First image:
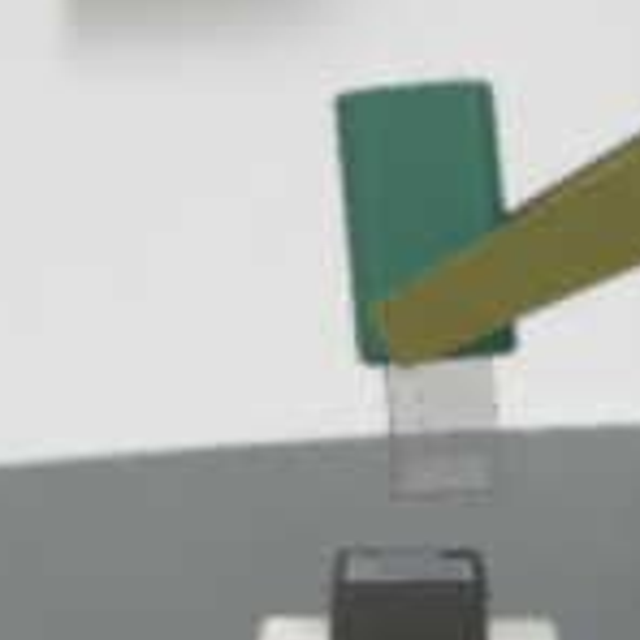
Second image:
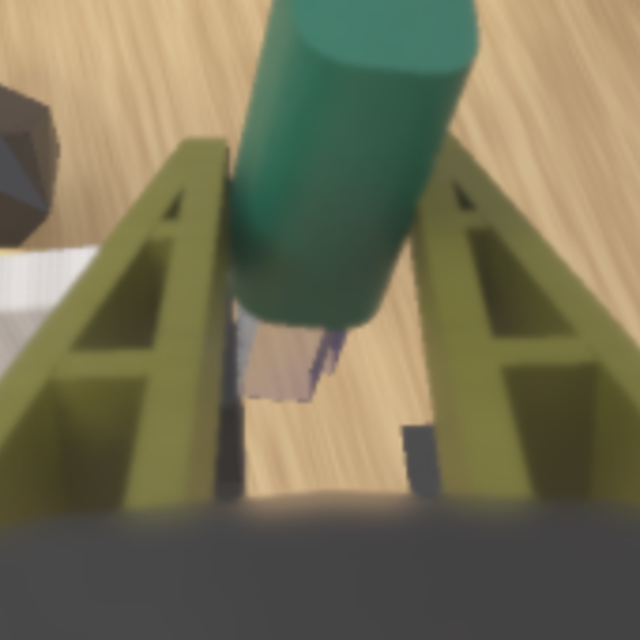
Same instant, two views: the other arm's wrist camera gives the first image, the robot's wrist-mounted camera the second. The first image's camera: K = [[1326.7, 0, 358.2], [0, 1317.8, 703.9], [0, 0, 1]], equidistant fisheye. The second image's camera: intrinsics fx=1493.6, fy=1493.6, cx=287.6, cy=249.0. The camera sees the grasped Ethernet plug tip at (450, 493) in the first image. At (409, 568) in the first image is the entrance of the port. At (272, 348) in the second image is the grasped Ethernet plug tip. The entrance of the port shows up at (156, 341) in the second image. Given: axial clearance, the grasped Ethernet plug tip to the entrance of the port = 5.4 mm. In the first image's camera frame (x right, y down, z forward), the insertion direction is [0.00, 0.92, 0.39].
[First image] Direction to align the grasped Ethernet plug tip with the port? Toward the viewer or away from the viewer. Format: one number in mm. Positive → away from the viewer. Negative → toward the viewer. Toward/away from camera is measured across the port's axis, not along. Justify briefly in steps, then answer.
The first image: tip at (450, 493), port at (409, 568)
The second image: tip at (272, 348), port at (156, 341)
Let g be the gap along the axis, d the offset away from the first image's camera, and s the offset to the right in the first image
s ≈ 4.2 mm
In the first image it looks 8.4 mm out along the axis: 0.96 g + 0.3 d = 8.4
In the second image it looks 10.3 mm across the axis (right is positive): 0.98 d - 0.18 s = 10.3
Solving: g = 5.2 mm, d = 11.3 mm
Answer: -11.3
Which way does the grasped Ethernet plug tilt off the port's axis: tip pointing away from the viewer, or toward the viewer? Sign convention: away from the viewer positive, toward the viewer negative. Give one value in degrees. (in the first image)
-12
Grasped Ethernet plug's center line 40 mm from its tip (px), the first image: (417, 139)
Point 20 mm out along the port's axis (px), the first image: (410, 378)
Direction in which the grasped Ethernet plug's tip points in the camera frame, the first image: [0.09, 0.98, 0.19]
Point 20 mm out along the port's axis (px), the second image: (133, 226)
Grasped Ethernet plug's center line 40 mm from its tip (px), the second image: (367, 31)
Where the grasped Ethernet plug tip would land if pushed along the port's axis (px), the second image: (274, 375)
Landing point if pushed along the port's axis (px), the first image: (449, 539)
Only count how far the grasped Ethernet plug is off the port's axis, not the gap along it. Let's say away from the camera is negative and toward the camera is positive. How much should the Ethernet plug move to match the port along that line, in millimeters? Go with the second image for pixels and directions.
-5.4 mm
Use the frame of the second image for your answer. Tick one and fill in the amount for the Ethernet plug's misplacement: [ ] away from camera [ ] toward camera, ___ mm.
Toward camera, 5.4 mm
